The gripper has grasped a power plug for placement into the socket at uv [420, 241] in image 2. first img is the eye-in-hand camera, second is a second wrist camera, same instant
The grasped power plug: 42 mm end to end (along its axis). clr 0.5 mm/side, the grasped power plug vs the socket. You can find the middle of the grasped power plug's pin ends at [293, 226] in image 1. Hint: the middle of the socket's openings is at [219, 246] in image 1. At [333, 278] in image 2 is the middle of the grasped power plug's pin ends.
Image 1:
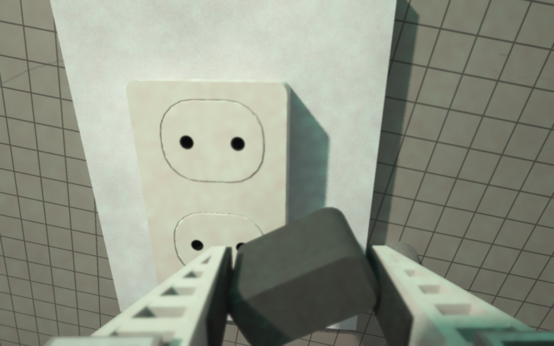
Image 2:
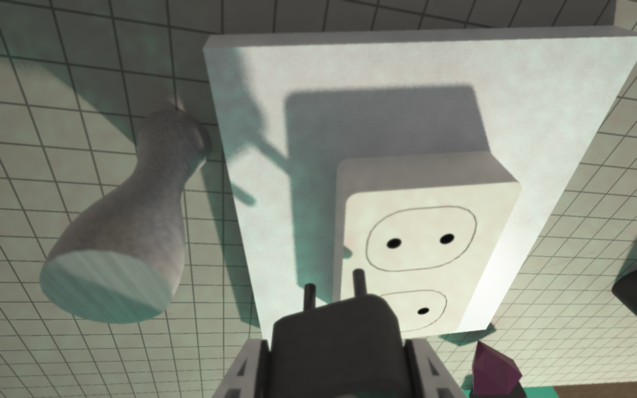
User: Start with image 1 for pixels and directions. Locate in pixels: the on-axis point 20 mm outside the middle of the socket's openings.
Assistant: [203, 279]
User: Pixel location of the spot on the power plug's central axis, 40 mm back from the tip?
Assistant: [303, 301]
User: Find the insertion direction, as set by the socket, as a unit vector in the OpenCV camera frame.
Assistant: [0.09, -0.34, 0.94]
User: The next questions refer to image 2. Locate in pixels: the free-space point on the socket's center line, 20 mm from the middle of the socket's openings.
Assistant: [443, 288]
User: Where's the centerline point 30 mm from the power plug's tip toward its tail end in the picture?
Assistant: [336, 364]
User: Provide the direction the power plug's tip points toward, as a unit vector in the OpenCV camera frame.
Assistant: [-0.01, -0.65, 0.76]
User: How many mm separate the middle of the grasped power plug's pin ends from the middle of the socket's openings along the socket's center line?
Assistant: 3 mm
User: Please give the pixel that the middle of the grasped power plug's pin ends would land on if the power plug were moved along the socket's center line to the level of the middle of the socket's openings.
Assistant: [332, 272]
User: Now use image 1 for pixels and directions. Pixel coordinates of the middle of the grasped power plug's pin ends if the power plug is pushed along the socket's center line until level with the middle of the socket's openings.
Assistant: [294, 223]
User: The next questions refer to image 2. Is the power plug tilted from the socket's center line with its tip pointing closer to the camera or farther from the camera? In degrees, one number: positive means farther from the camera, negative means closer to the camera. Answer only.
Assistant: 0
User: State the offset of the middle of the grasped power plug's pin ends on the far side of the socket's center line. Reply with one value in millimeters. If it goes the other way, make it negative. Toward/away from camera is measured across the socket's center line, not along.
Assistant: 3
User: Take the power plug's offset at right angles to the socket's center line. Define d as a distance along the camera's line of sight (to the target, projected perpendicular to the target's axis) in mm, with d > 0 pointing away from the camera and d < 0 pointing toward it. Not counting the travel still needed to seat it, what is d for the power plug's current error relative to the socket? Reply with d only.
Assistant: 3
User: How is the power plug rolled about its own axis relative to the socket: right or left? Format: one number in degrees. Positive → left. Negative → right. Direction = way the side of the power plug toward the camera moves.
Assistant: 27
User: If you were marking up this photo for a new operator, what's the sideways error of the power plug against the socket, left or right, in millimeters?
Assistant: Left, 33 mm
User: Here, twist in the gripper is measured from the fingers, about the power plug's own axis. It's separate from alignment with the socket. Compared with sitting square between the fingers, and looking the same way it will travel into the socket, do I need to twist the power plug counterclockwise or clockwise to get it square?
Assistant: clockwise
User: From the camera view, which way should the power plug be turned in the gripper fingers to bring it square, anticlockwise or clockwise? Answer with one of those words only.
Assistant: clockwise
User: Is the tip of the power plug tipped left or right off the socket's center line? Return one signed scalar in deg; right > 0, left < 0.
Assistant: 7
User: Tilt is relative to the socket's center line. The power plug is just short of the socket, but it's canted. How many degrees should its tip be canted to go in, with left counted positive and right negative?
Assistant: +7°
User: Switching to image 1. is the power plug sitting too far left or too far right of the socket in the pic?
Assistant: too far right
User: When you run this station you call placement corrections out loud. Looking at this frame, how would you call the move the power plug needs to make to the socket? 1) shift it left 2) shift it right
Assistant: 1
